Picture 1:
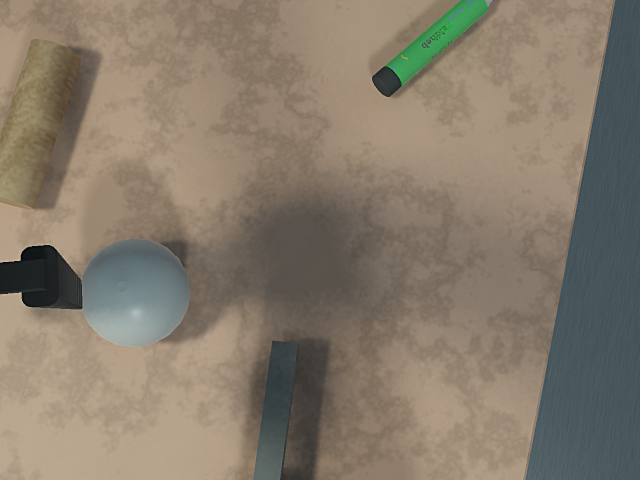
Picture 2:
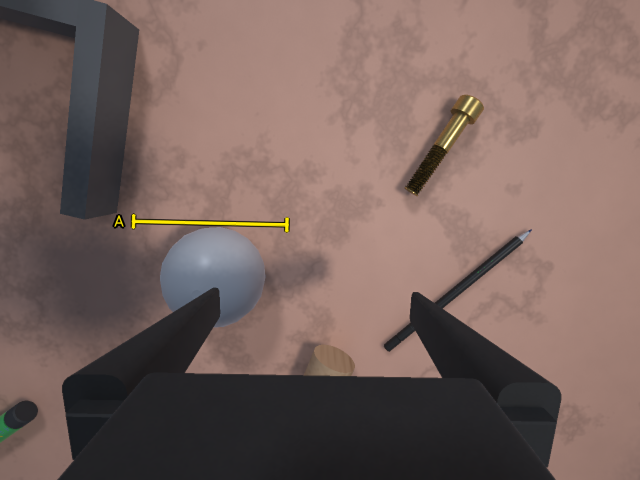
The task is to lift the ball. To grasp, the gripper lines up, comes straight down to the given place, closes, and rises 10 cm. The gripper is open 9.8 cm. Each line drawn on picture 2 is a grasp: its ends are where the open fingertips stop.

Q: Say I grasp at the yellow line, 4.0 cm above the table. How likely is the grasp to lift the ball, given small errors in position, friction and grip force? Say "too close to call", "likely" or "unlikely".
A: unlikely
